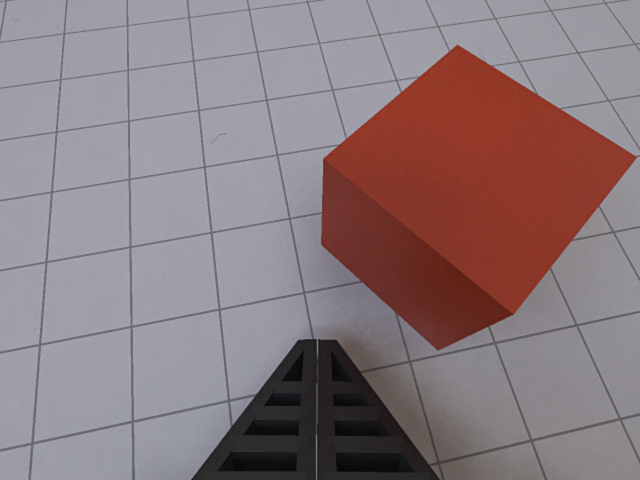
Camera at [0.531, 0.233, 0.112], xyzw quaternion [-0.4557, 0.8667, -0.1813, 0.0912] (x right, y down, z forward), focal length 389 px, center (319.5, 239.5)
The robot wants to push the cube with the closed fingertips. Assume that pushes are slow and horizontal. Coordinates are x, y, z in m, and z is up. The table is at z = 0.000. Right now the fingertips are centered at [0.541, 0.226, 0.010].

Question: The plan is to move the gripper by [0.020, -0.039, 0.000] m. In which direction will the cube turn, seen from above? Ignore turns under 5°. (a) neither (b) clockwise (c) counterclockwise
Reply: b

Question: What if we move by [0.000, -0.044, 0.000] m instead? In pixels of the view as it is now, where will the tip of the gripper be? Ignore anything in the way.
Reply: [448, 259]
